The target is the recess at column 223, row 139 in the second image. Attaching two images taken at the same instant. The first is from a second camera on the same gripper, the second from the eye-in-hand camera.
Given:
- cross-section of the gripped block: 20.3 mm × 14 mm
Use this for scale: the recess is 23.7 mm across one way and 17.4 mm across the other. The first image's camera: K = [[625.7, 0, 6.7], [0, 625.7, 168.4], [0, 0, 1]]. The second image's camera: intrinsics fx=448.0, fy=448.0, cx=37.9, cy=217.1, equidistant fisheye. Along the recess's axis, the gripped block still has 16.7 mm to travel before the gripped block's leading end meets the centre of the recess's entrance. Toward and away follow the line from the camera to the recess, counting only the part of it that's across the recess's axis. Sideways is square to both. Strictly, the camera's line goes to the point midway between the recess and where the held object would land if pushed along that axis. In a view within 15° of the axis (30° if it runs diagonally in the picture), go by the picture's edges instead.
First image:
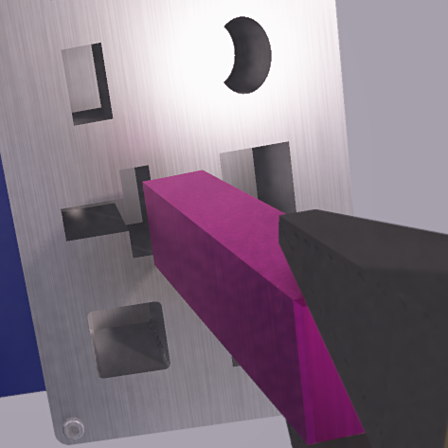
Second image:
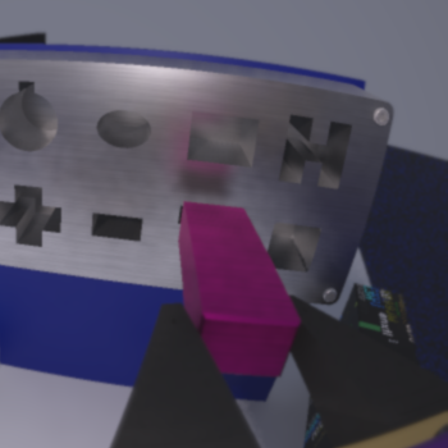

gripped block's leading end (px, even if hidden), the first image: [177, 217]
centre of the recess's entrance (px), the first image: [259, 192]
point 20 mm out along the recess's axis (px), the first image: [290, 213]
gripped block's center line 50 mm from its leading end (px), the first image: [284, 305]
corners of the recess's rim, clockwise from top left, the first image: [219, 153], [288, 141], [298, 230], [230, 241]
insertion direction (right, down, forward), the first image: [0.04, -0.19, 0.98]
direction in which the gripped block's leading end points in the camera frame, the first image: [-0.06, -0.19, 0.98]
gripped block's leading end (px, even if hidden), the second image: [210, 223]
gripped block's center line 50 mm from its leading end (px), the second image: [232, 301]
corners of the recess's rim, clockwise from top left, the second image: [192, 111], [259, 119], [251, 167], [186, 159]
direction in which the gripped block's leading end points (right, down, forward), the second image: [0.24, -0.34, 0.91]
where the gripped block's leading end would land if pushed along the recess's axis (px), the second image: [207, 203]
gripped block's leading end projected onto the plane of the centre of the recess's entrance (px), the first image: [162, 199]

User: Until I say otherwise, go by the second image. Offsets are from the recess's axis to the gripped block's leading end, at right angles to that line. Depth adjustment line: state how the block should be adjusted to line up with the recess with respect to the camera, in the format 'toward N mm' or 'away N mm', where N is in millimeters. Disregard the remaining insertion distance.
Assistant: toward 21 mm

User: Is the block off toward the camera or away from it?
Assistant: away

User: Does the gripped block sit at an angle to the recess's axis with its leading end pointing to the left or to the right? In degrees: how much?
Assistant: left, 3 degrees

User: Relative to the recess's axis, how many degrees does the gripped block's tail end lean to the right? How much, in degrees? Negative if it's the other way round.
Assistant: 3

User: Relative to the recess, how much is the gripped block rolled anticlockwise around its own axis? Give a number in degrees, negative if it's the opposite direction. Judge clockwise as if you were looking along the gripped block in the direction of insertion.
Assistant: 0

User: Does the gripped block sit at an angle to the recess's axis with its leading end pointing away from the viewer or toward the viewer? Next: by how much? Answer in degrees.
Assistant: away, 5 degrees

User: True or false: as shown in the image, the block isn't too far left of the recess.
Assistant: False

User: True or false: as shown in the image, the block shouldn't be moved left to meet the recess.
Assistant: True

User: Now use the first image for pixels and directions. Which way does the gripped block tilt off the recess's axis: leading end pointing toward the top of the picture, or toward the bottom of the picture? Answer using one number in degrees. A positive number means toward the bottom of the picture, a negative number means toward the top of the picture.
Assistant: 0
